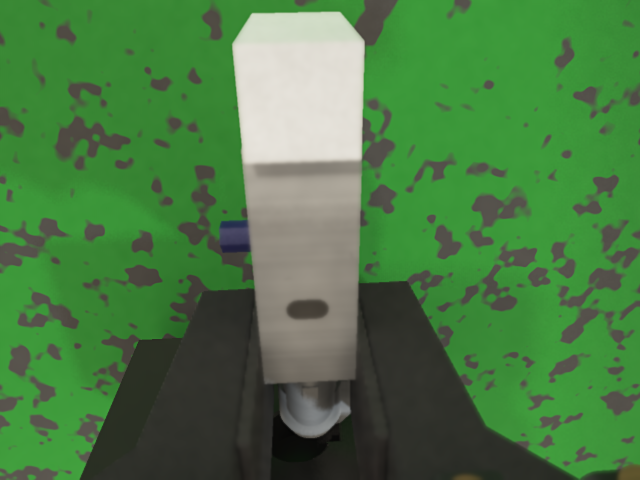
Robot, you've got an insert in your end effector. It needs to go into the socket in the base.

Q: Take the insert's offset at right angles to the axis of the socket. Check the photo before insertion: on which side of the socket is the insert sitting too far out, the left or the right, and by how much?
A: The right, 3 mm
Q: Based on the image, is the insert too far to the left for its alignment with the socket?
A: No
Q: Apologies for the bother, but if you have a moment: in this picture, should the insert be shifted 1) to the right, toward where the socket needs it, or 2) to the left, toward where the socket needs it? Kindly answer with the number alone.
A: 2
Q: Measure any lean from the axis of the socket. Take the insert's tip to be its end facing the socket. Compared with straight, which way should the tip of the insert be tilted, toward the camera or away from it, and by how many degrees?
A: Toward the camera, 3°
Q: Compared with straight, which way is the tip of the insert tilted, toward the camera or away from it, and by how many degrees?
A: Away from the camera, 3°
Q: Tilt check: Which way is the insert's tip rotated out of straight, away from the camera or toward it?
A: The tip is rotated 3° away from the camera.
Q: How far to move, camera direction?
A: 2 mm away from the camera.
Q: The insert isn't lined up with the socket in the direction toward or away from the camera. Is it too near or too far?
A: Too near
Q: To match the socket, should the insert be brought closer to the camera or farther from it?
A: Farther
